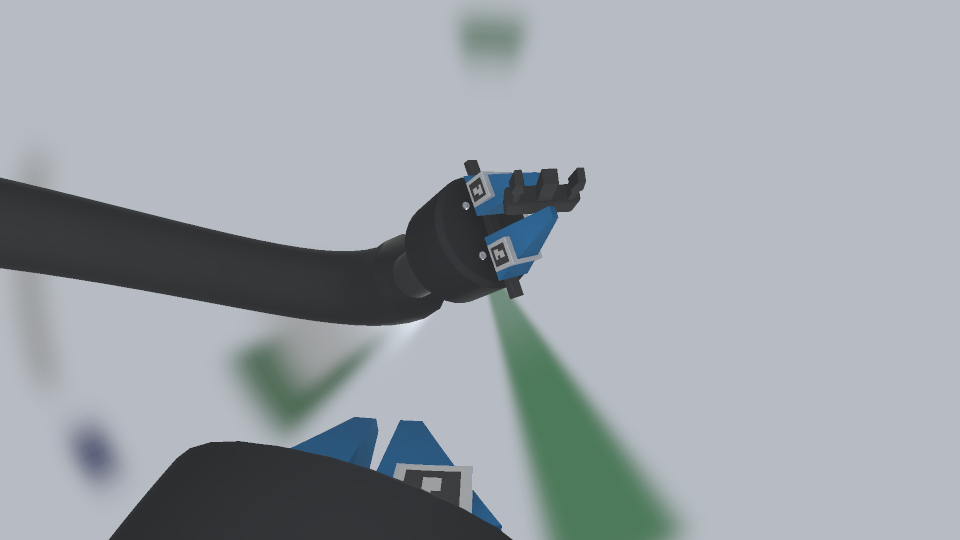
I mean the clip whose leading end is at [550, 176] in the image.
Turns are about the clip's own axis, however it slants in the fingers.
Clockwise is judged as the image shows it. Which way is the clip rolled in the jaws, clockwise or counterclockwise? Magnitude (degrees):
Clockwise, 14.5°
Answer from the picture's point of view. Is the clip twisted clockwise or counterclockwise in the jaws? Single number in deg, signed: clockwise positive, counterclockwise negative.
14.5
